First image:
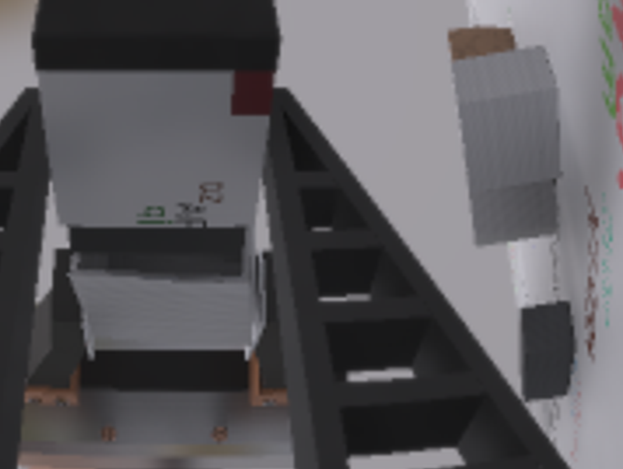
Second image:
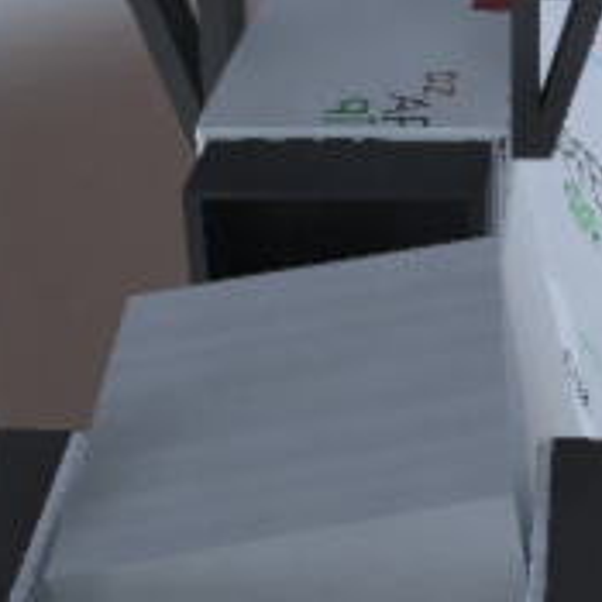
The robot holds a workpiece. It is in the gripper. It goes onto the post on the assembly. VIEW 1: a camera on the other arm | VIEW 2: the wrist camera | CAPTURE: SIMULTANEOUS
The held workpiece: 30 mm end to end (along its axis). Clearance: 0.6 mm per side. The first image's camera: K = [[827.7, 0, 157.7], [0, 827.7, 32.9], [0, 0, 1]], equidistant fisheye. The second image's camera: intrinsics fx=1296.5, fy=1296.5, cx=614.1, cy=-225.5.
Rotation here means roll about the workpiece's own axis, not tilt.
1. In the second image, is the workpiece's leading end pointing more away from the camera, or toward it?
away

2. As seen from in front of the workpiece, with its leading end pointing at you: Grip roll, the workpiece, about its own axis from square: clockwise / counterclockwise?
clockwise
